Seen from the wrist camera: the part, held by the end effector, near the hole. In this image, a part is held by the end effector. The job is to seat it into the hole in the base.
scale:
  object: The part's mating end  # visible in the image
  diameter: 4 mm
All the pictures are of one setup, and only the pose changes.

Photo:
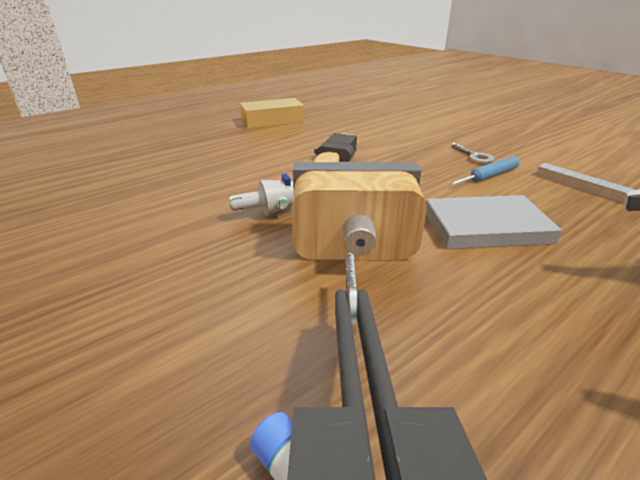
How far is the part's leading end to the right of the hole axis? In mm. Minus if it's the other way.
-5.0

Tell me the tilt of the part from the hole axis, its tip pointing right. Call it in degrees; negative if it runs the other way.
2

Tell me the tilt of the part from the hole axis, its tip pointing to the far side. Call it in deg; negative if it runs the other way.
-2

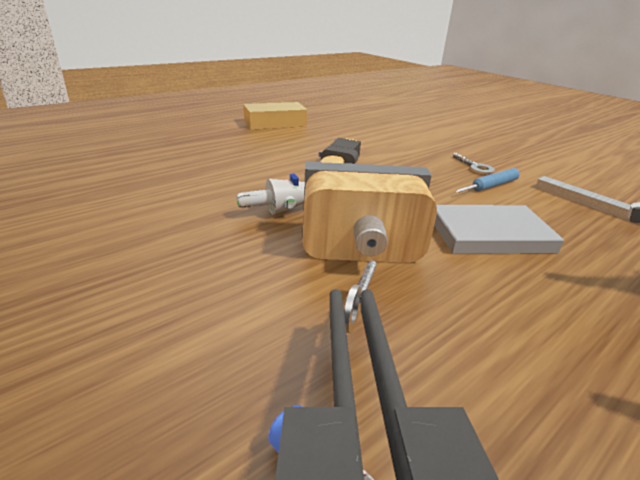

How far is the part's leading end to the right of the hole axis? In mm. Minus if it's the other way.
-1.5

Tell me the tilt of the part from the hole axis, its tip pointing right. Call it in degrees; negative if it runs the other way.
18

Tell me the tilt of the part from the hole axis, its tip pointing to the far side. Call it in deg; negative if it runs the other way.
7

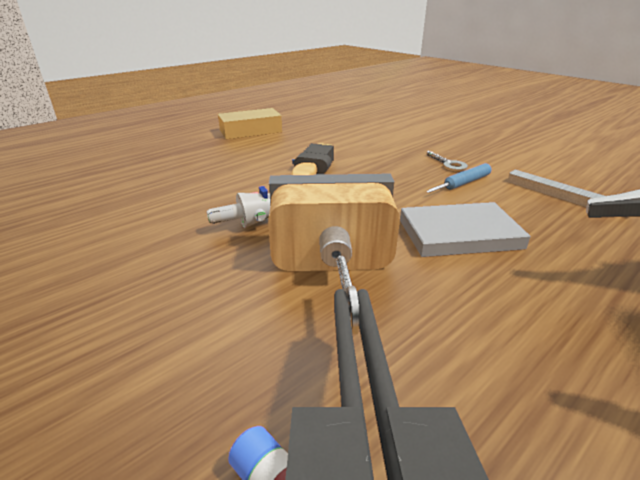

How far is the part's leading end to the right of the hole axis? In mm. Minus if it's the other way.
1.7

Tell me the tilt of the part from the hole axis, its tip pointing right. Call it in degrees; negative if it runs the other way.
-2

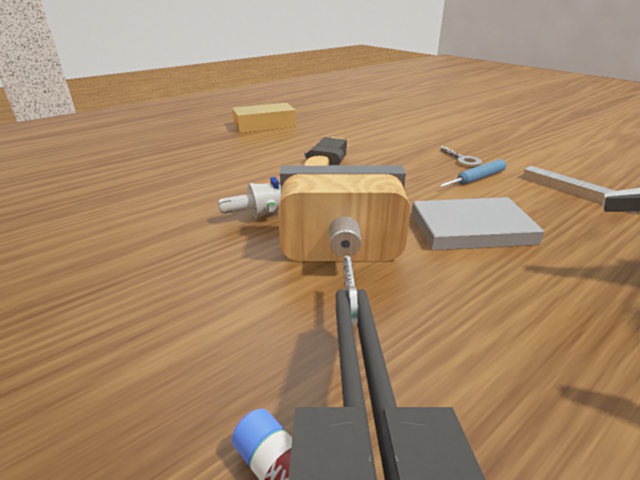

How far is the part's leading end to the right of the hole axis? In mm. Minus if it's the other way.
0.0

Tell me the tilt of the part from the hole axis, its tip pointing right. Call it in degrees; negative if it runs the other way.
0

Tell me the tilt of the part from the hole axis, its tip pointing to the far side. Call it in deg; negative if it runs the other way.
0

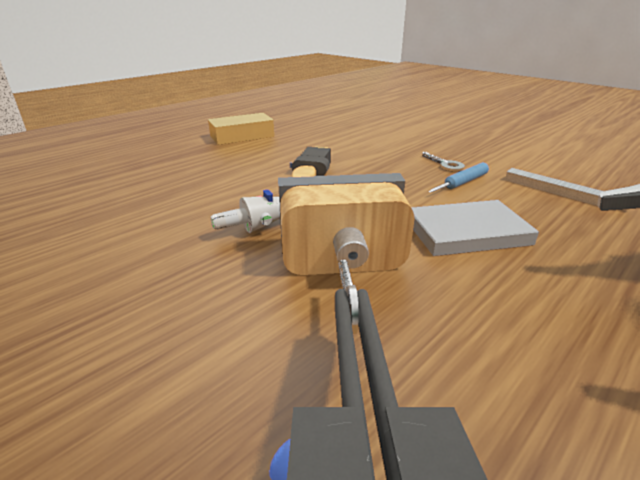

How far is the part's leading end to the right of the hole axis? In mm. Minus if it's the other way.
-5.0

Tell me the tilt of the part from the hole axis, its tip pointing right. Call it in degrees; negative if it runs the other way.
2

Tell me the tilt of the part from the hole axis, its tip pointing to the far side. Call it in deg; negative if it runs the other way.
4

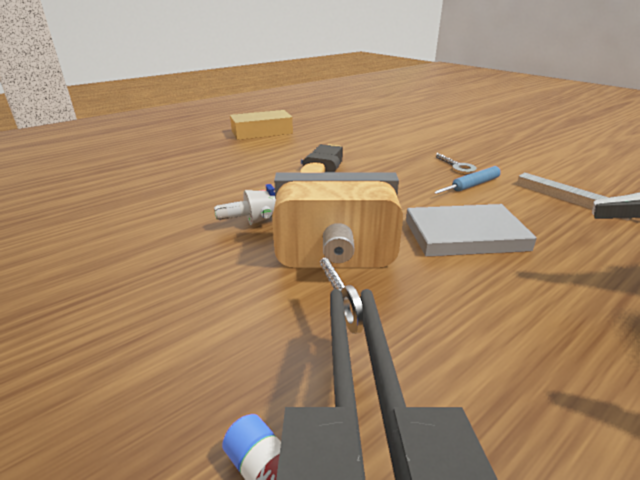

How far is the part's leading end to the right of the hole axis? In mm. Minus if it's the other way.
-6.5

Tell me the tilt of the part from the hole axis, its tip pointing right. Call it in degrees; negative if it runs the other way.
-17

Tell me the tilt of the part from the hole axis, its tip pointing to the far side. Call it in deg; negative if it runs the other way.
-1

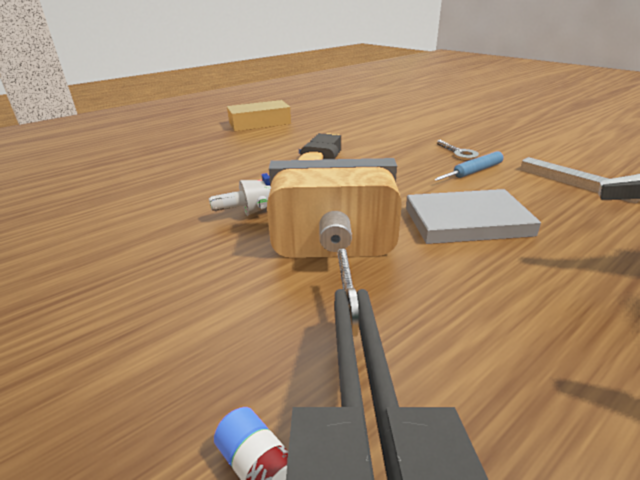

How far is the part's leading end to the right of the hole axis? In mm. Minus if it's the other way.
2.3

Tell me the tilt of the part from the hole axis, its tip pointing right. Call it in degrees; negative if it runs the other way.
-3

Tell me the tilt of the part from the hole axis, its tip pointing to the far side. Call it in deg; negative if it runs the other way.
-10

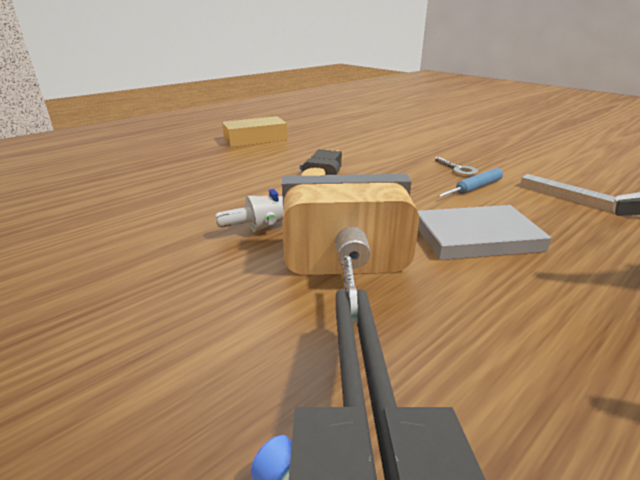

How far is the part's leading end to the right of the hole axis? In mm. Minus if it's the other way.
-3.3

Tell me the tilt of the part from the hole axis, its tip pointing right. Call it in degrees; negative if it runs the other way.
3

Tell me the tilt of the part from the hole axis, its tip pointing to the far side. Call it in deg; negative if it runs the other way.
-2
